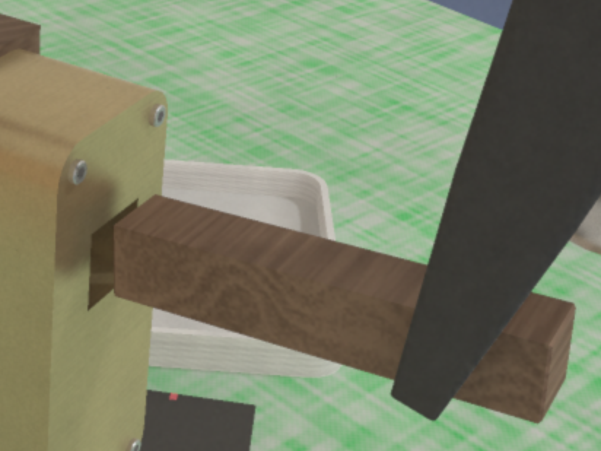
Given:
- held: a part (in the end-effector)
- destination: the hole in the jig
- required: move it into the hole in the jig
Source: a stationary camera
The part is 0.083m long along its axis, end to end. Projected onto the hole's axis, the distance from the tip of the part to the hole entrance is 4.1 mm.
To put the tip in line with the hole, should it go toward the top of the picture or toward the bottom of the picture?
down
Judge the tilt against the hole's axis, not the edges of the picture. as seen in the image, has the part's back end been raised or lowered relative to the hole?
it's been raised.
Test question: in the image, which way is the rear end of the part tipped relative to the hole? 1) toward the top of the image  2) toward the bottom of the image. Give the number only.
1
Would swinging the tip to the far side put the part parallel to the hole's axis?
no
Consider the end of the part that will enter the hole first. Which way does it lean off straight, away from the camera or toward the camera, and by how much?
Away from the camera, 3°
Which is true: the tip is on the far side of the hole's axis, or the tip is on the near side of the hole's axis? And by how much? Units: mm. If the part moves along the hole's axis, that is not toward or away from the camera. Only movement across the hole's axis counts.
2.1 mm to the near side
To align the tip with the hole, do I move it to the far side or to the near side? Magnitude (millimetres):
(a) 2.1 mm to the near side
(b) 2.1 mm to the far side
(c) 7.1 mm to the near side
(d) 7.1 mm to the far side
b
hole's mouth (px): (113,254)
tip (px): (132,243)
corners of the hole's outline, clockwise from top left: (91,234), (138,197), (133,272), (87,311)
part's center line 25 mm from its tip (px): (249,276)
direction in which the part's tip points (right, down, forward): [-0.87, -0.21, 0.45]
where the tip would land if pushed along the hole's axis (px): (114,237)
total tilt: 5°
